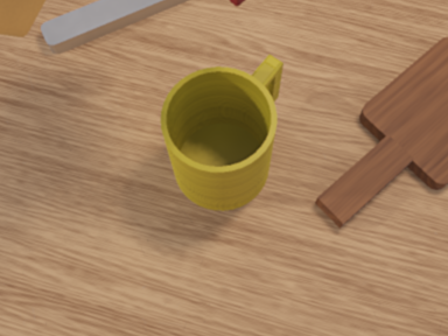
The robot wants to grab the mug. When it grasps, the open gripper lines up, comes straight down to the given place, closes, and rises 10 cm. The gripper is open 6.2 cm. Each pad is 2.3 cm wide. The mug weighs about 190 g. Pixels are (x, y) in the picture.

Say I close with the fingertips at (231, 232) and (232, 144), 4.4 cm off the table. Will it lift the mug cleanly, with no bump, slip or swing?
Yes
